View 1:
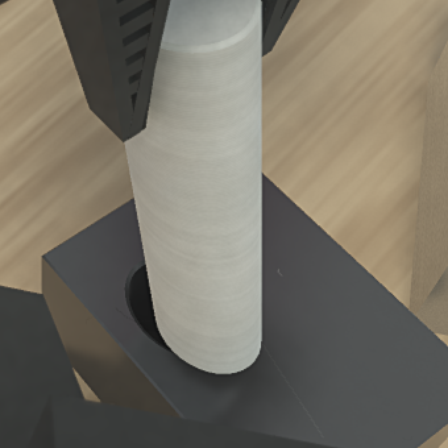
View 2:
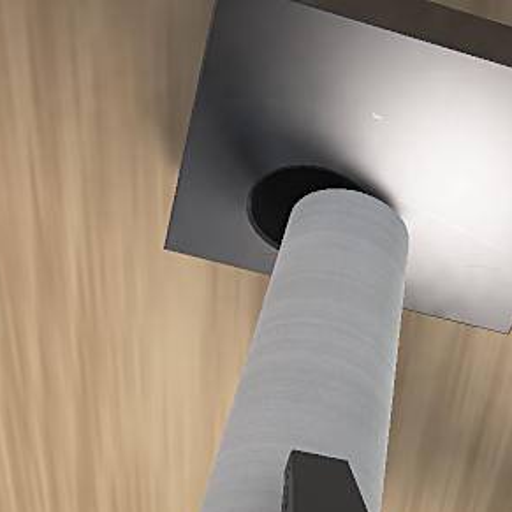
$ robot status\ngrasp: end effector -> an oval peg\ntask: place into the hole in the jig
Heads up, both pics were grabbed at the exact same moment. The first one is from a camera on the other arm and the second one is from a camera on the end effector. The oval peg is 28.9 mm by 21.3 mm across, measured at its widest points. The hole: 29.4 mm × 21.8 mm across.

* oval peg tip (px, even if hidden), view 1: (207, 326)
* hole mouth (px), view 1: (179, 305)
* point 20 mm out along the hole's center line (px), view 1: (189, 264)
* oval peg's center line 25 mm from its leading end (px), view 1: (202, 273)
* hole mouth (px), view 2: (311, 214)
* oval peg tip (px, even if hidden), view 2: (349, 230)
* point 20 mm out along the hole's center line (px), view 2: (312, 253)
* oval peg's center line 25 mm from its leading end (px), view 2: (337, 290)
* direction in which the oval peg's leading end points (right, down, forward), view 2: [0.15, -0.68, 0.72]
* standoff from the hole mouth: 3.4 mm
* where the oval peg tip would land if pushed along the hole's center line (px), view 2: (349, 223)
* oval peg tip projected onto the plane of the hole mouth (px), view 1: (205, 332)
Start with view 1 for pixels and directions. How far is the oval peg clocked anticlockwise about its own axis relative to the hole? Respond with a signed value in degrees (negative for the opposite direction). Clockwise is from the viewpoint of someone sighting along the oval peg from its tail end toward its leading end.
1
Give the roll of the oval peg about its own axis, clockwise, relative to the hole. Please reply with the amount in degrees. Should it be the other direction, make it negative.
-1
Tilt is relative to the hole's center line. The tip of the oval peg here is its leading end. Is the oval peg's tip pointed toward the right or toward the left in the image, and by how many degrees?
Toward the right, 10°
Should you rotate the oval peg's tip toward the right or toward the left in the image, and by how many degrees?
Toward the left, 10°
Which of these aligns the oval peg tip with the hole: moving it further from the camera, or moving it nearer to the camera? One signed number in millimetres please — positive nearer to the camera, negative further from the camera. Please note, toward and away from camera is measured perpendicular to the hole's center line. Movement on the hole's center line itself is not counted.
-5.5
